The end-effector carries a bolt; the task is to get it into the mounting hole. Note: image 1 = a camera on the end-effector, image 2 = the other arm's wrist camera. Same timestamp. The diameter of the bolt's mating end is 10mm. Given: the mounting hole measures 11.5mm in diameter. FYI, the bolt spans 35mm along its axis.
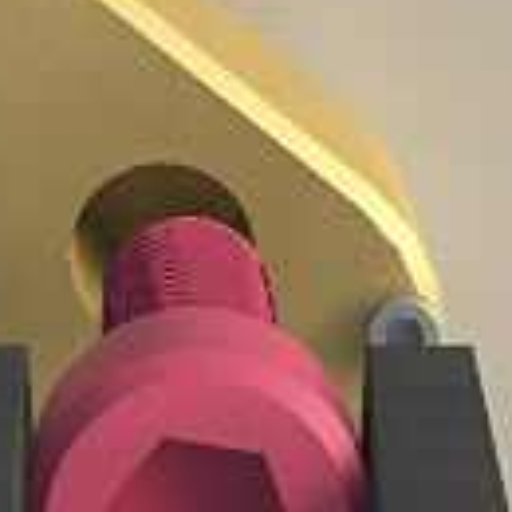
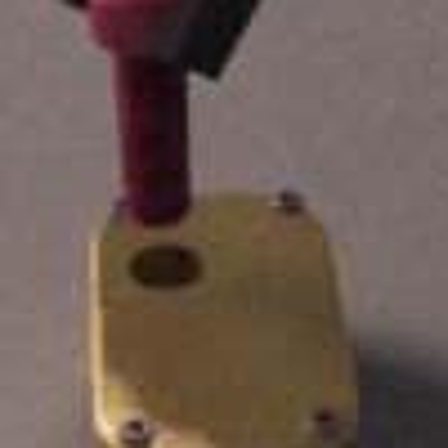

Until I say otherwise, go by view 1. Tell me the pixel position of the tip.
(187, 298)
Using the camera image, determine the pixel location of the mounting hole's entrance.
(162, 255)
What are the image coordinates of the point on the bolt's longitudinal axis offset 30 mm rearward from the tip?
(196, 488)
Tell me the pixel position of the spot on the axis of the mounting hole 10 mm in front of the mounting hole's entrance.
(161, 305)
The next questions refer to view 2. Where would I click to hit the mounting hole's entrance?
(166, 266)
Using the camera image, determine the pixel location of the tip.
(157, 210)
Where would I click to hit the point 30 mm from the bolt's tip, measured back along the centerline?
(147, 14)
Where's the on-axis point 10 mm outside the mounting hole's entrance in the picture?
(164, 208)
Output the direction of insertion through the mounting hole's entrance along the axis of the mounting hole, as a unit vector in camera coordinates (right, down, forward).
[0.02, 0.70, 0.71]
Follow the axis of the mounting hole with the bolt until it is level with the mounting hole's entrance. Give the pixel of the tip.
(159, 262)
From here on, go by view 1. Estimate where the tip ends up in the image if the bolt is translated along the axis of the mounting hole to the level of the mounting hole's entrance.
(187, 255)
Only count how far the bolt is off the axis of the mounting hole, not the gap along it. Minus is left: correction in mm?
-1.5 mm
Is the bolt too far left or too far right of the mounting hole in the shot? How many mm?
Right, 1.5 mm
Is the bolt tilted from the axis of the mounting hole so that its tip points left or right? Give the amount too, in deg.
Left, 1°
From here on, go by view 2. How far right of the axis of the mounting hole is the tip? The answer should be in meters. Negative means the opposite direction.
-0.0010
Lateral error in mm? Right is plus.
-1.0 mm
